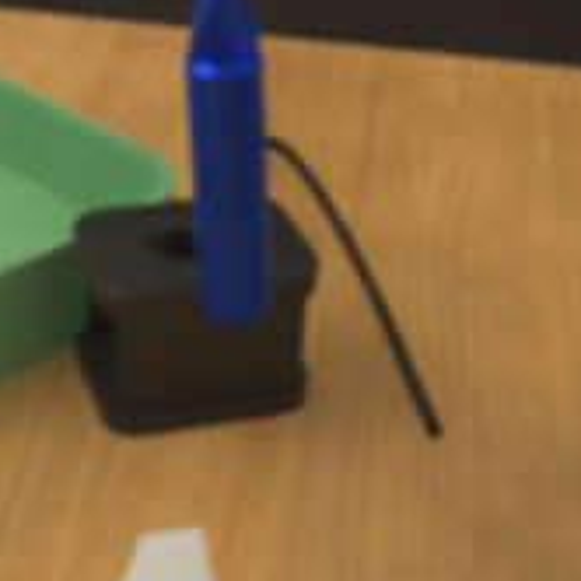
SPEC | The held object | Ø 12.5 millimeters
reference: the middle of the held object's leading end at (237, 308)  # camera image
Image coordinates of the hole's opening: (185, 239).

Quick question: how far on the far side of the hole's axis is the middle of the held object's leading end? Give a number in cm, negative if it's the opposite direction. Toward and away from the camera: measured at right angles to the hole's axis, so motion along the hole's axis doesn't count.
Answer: -2.6
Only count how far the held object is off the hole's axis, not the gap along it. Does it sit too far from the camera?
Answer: No.
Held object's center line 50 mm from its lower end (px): (222, 35)
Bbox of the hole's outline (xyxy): [151, 223, 218, 256]
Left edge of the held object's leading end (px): (209, 309)
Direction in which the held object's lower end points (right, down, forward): [0.04, 0.74, 0.67]
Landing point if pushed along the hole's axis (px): (236, 316)
